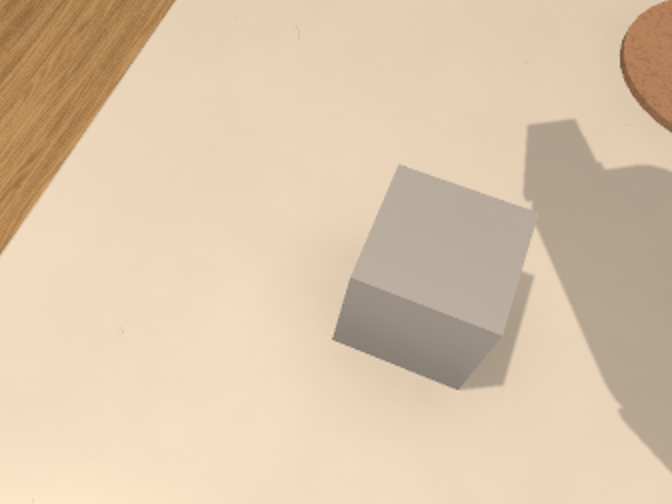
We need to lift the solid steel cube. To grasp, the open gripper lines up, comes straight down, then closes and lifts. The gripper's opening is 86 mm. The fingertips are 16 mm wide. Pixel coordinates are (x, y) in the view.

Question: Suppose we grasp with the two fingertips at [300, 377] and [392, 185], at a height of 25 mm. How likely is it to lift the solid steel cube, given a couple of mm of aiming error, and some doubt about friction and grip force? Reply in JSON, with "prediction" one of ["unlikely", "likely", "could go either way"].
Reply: {"prediction": "could go either way"}
